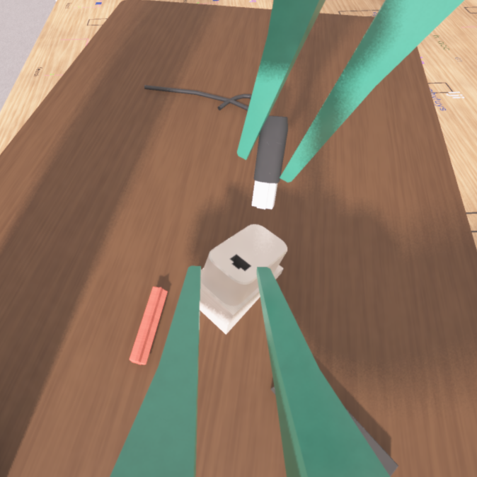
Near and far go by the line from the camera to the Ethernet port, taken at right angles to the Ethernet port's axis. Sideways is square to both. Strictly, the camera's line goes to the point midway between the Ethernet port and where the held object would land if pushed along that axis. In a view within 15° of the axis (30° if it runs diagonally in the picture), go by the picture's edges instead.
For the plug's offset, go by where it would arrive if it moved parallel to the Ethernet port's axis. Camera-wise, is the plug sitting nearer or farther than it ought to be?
farther

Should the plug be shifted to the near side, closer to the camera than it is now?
Yes

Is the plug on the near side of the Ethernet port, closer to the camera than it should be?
No

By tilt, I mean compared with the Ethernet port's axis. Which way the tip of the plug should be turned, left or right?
It should be turned to the left.

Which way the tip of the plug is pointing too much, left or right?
It points too much to the right.

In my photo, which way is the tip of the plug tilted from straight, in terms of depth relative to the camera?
Toward the camera

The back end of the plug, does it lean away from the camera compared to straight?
Yes
